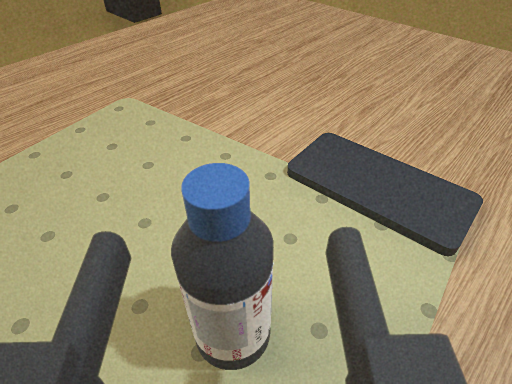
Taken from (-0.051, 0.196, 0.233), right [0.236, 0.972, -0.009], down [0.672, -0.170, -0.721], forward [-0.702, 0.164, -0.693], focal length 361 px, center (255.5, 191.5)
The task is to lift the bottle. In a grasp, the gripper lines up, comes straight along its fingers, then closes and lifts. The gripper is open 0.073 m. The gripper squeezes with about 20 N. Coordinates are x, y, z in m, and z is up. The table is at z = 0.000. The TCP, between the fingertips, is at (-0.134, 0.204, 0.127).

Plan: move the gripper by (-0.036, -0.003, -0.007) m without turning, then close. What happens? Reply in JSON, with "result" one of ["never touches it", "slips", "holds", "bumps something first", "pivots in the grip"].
{"result": "holds"}

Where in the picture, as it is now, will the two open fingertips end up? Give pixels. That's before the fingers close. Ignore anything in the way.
(126, 196) and (288, 193)
